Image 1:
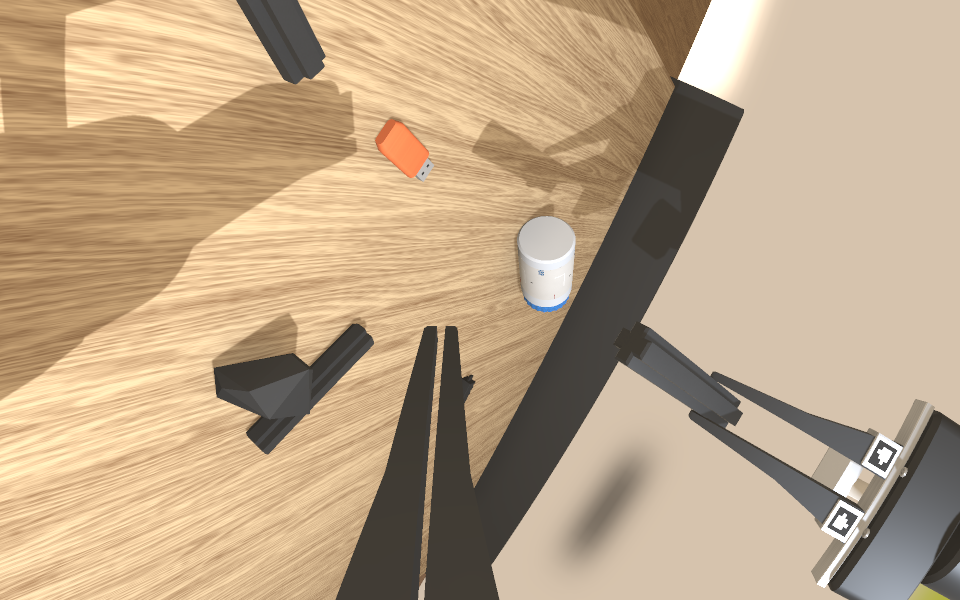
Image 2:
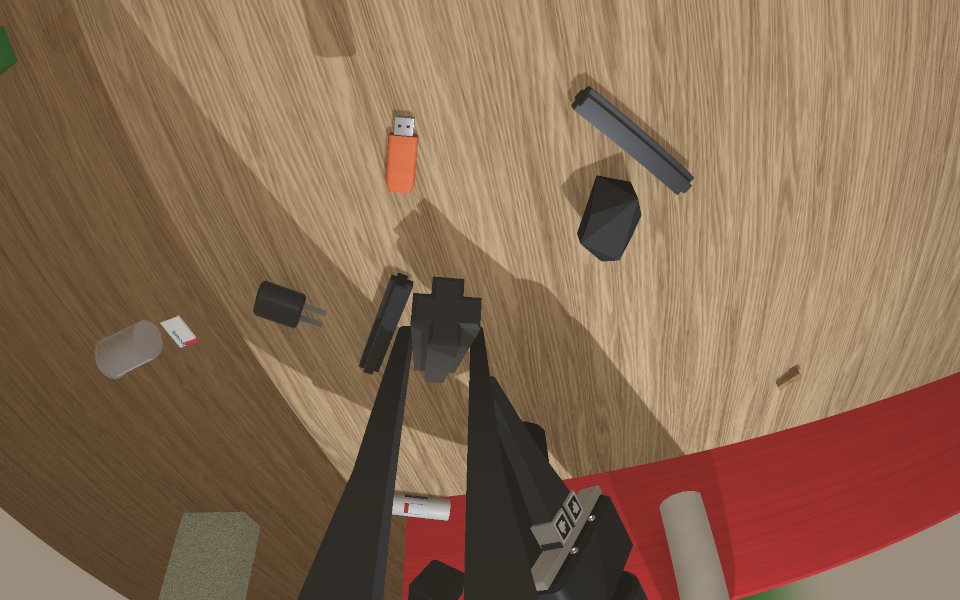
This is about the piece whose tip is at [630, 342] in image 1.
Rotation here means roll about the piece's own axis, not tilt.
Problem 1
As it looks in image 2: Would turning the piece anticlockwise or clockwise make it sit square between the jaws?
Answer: anticlockwise
